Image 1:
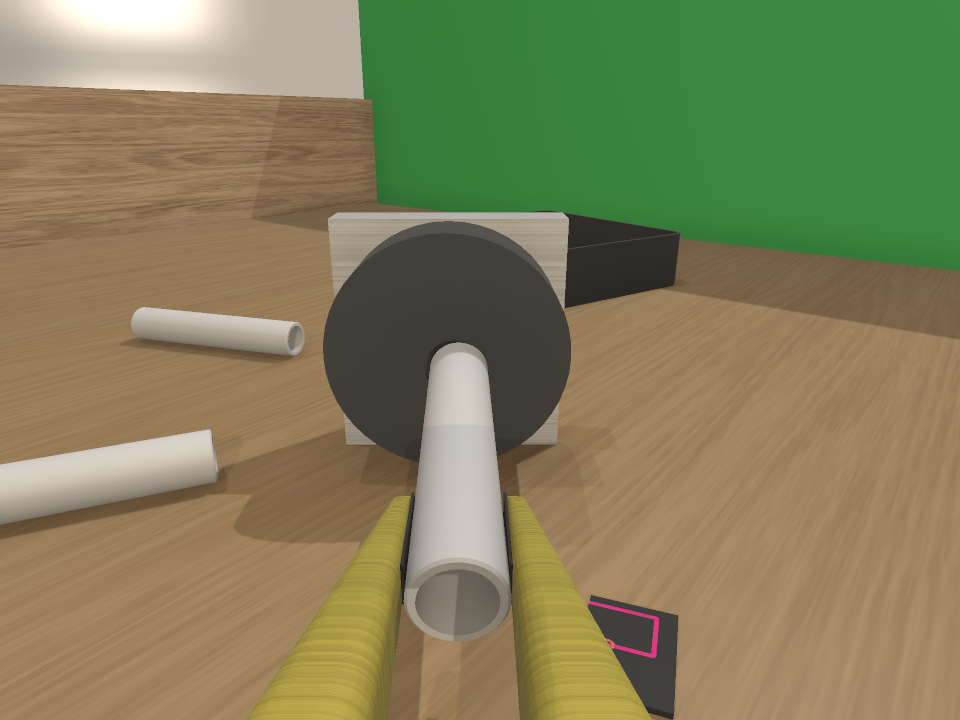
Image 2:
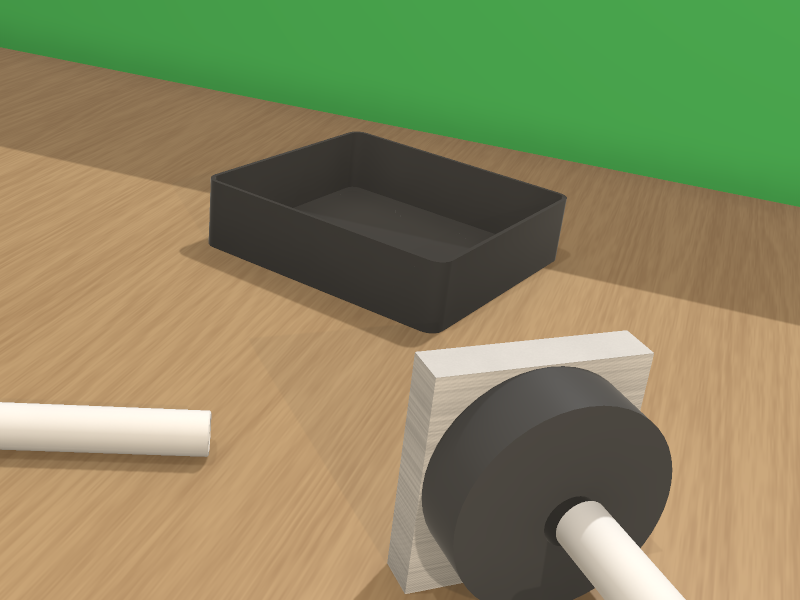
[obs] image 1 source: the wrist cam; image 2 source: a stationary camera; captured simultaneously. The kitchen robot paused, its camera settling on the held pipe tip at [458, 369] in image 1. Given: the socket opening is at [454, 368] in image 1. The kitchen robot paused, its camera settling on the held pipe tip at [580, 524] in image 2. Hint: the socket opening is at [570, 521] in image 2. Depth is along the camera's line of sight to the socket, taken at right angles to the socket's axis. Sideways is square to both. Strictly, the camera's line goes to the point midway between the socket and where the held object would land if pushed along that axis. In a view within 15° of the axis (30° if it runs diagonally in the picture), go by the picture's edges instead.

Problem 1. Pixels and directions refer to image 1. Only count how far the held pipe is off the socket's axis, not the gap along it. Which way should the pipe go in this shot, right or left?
It should go left.
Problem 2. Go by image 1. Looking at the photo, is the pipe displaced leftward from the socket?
No
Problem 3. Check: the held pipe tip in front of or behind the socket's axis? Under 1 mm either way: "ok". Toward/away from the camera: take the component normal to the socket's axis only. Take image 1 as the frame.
In front
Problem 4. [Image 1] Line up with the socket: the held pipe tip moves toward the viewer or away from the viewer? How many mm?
Away, 1.5 mm
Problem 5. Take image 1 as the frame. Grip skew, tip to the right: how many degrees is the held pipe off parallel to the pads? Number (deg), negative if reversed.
-1
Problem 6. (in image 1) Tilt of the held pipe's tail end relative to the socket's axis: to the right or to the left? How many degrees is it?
Right, 1°
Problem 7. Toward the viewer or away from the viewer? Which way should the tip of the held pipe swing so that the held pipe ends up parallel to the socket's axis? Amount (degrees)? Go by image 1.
Away, 1°
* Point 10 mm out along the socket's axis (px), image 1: [454, 379]
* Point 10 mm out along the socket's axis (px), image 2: [585, 538]
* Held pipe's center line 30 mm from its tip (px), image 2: [628, 580]
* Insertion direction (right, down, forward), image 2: [-0.38, -0.44, 0.81]
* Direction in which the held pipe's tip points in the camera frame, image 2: [-0.39, -0.46, 0.80]
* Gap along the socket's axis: 3.9 mm
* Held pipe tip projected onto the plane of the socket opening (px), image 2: [575, 517]
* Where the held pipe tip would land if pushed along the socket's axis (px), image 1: [459, 365]
